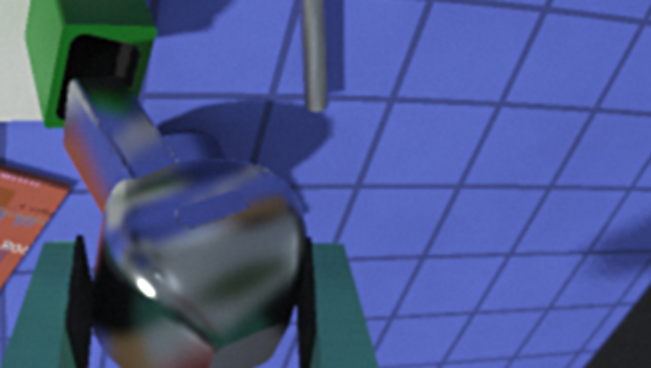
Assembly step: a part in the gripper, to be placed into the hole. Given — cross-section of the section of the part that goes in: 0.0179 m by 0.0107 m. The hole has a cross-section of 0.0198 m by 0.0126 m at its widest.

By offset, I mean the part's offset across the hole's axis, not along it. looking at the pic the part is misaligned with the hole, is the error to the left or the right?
to the left
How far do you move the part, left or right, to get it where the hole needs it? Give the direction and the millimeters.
2.4 mm right
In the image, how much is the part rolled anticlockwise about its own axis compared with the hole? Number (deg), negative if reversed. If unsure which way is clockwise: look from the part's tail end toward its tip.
6
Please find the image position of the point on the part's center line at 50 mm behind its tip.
(232, 335)
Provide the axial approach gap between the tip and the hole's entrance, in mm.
3.8 mm
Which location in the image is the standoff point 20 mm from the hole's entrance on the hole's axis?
(121, 157)
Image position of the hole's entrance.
(98, 79)
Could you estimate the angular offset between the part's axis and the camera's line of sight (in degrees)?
54°
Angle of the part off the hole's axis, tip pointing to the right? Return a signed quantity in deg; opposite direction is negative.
-13
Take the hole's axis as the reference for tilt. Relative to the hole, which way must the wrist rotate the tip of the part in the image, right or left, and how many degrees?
Right, 13 degrees
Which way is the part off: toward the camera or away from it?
Away from the camera, 2.4 mm.
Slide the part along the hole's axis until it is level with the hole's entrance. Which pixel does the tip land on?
(88, 92)
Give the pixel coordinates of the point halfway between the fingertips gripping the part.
(194, 267)
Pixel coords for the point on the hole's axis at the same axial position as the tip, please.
(102, 93)
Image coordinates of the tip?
(92, 106)
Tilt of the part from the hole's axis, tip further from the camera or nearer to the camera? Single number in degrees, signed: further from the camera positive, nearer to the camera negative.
-10
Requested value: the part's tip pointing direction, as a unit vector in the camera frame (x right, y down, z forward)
[-0.48, -0.80, 0.37]
